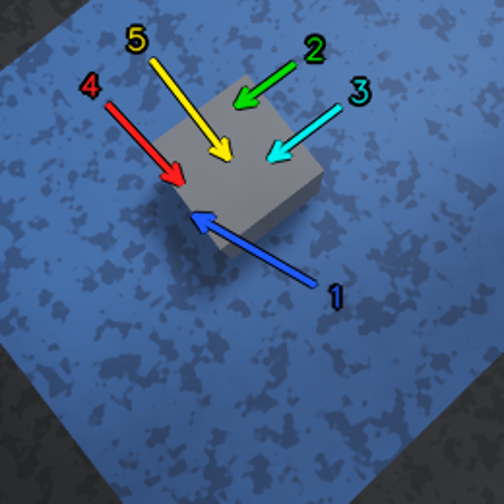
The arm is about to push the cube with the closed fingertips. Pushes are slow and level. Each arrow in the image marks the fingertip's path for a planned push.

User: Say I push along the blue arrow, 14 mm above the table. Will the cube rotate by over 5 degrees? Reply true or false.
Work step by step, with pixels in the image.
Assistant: The push goes from [313, 284] to [194, 216].
In the image, it goes mostly left.
The center of mass is at [238, 172]. Projected to the push's height, it's at [240, 177].
The push's line passes below the center of mass.
Pushing left, below the center of mass, turns it clockwise.
Answer: true
